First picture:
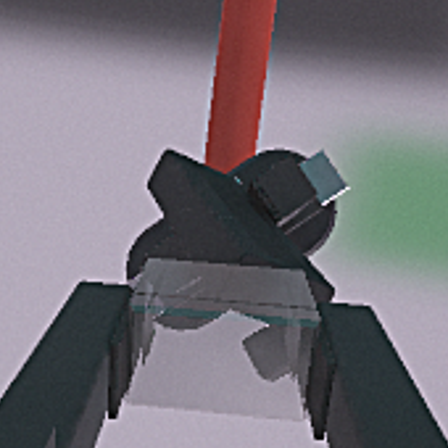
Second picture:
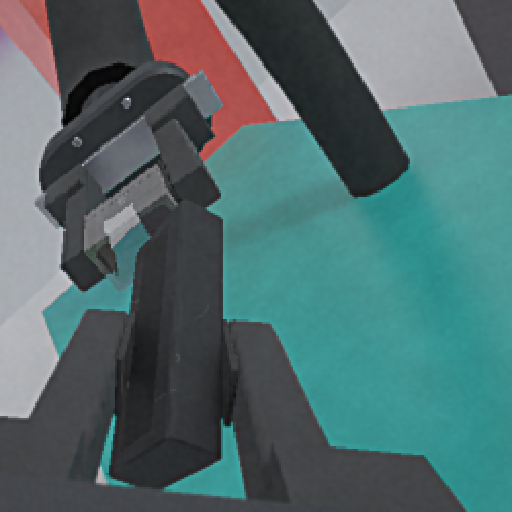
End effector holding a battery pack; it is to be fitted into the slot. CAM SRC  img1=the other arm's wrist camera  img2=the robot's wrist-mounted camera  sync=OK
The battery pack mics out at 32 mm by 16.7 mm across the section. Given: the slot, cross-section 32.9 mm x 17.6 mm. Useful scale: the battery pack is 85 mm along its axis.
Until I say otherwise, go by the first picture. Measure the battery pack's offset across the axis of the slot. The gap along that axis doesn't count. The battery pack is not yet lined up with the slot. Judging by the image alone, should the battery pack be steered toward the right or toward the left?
Toward the left
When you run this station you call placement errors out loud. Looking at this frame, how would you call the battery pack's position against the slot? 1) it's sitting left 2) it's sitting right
2
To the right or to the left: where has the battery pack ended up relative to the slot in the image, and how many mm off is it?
To the right, 14.5 mm
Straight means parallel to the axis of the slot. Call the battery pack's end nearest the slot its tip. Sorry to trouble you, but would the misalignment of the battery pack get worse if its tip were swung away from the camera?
Yes
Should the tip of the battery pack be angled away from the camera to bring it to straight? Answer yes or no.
no
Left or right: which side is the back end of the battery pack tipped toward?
Left
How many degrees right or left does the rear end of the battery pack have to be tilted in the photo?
17° right.
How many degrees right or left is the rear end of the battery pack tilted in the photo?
17° left.
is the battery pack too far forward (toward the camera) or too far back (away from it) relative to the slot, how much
too far back, 3.7 mm
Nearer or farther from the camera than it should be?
farther
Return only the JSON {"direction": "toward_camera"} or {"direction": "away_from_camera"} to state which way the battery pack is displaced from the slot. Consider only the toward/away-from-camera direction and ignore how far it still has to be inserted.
{"direction": "away_from_camera"}
